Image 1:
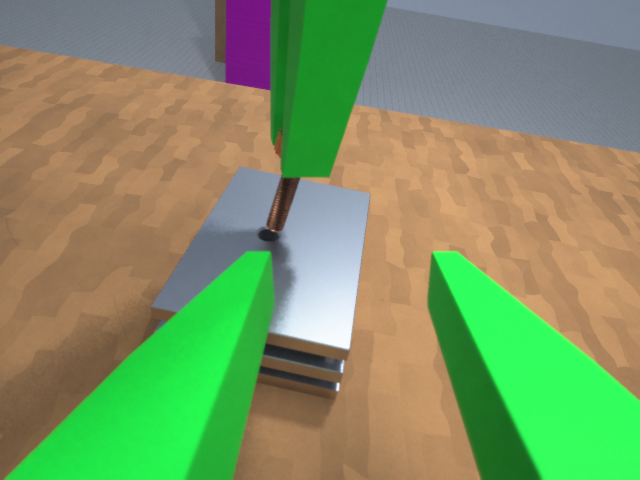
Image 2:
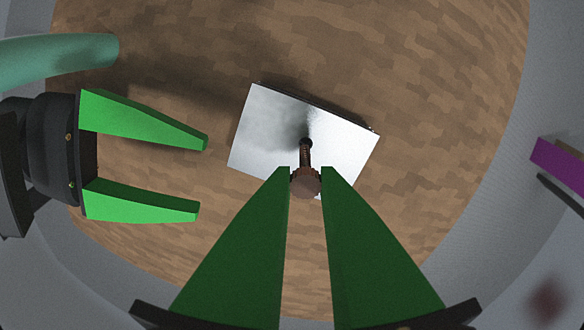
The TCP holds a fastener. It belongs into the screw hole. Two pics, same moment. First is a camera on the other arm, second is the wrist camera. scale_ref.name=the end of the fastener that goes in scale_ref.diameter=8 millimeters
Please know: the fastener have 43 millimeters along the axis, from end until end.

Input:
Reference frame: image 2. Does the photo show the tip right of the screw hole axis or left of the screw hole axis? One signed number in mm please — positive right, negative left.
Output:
-0.9
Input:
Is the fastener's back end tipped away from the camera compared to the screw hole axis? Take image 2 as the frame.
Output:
yes
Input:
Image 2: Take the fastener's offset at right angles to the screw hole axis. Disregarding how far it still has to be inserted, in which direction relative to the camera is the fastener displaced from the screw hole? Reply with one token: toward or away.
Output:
away
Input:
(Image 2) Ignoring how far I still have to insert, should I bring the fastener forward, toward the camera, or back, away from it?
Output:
I should bring it forward.
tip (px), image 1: (274, 226)
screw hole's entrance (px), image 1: (268, 233)
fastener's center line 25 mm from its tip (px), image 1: (290, 178)
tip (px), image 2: (304, 148)
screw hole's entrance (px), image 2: (305, 143)
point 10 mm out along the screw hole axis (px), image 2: (305, 148)
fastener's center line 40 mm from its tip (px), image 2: (305, 183)
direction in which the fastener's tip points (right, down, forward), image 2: [0.04, -0.56, 0.83]
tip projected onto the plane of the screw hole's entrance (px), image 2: (304, 146)
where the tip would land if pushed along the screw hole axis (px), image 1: (273, 234)
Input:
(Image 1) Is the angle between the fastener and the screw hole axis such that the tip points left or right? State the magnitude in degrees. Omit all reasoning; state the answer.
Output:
left, 10°
